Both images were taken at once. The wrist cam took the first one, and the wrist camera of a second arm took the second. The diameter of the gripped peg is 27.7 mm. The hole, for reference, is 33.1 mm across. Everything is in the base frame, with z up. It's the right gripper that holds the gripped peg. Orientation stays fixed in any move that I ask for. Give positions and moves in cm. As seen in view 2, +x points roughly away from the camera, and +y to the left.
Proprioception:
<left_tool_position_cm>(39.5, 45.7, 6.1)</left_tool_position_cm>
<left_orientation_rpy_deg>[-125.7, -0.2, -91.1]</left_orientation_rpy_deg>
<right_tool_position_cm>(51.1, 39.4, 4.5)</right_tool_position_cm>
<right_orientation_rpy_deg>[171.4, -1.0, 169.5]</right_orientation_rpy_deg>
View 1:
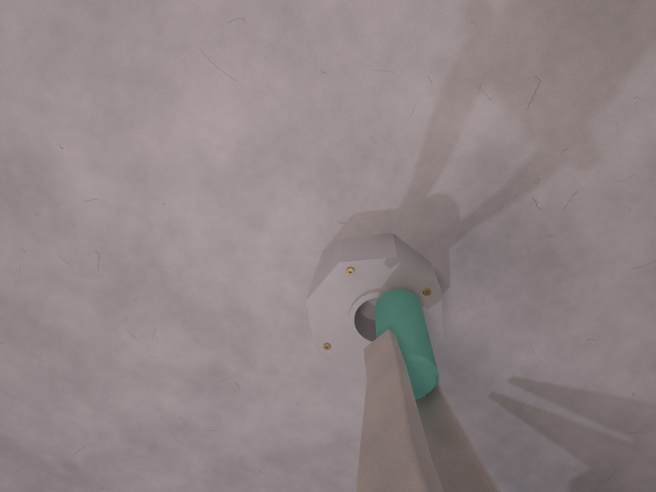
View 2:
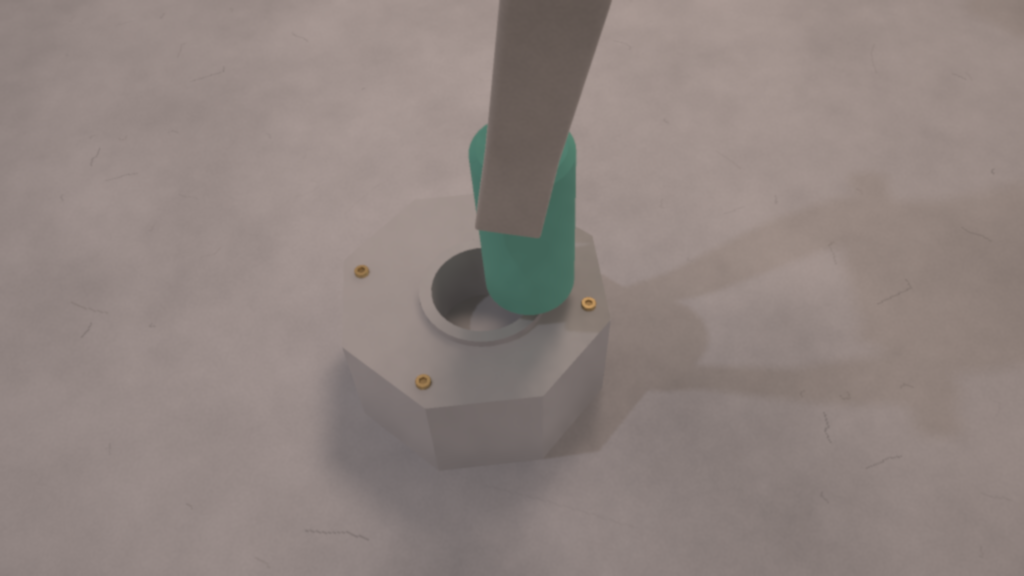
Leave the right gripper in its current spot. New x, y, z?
(51.1, 39.4, 4.5)

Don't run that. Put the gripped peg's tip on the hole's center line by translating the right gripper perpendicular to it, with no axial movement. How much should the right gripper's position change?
(0.1, 1.5, 0.0)
